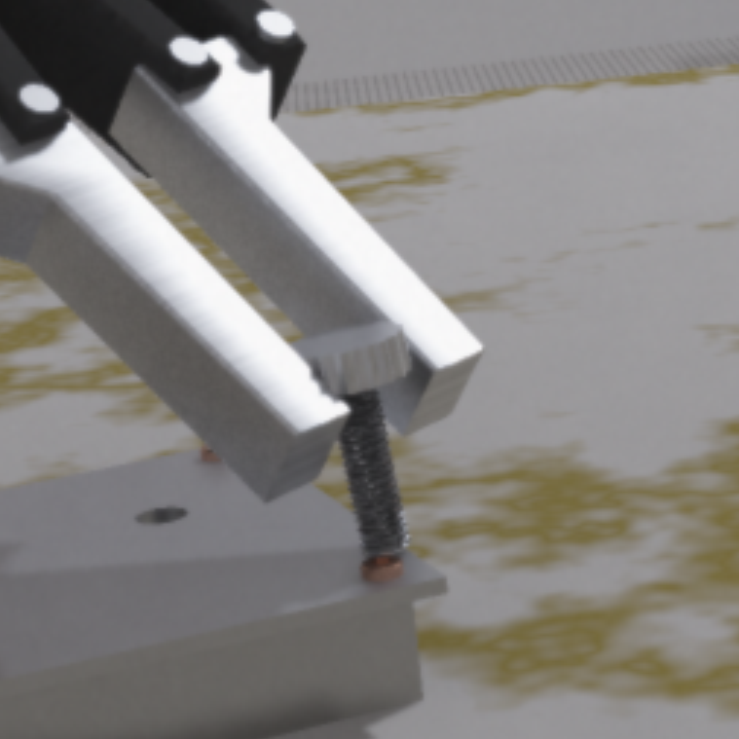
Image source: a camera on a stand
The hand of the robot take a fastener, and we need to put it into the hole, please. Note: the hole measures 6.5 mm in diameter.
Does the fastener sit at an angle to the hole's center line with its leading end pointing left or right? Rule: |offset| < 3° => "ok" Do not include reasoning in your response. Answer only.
right
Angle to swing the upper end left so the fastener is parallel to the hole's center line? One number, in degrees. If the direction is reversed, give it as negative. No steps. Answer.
-6
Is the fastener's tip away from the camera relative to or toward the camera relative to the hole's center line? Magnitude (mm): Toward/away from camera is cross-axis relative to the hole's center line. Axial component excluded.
toward, 25.2 mm
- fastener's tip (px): (386, 548)
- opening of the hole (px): (161, 515)
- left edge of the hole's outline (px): (134, 519)
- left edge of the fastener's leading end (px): (361, 554)
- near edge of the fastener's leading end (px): (388, 555)
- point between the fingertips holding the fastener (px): (377, 423)
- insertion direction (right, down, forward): [0.10, 0.99, 0.14]
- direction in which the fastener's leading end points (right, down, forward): [0.20, 0.97, 0.12]
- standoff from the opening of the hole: 0.4 mm
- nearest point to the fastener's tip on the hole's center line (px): (161, 512)
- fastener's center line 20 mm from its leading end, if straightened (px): (368, 379)
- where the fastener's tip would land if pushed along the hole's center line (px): (386, 552)
